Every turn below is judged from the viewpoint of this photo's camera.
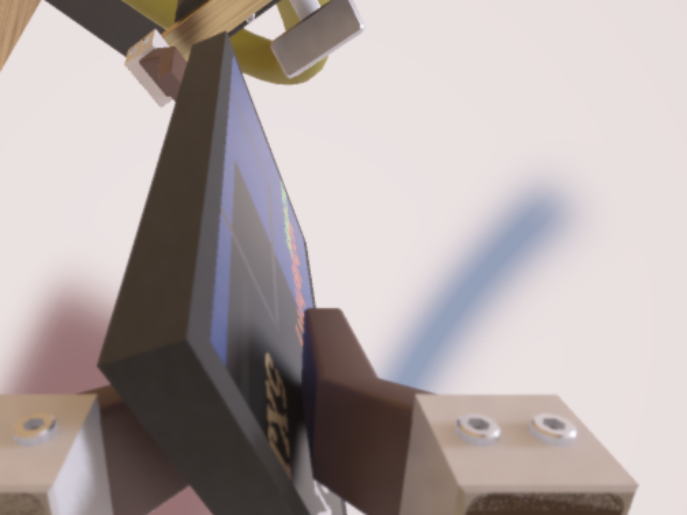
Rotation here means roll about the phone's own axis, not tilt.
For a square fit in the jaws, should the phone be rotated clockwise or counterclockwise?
clockwise
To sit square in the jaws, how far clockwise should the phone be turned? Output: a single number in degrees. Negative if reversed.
21
